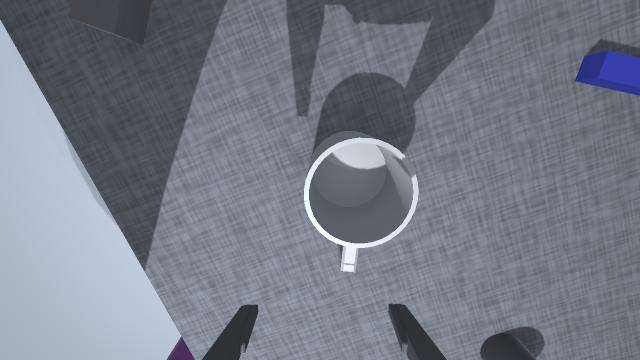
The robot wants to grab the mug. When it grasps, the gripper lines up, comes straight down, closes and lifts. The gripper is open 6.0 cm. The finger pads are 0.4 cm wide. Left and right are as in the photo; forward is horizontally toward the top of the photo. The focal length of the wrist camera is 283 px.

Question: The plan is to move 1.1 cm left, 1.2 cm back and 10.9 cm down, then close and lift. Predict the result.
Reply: A finger hits the mug on the way in.

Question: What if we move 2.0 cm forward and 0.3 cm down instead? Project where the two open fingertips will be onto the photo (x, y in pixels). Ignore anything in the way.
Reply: [257, 265] and [388, 264]

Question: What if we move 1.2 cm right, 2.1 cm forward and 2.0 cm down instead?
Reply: [289, 246] and [405, 245]

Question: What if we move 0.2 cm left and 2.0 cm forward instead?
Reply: [251, 268] and [385, 267]

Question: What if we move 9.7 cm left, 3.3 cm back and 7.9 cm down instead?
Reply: [155, 276] and [234, 276]
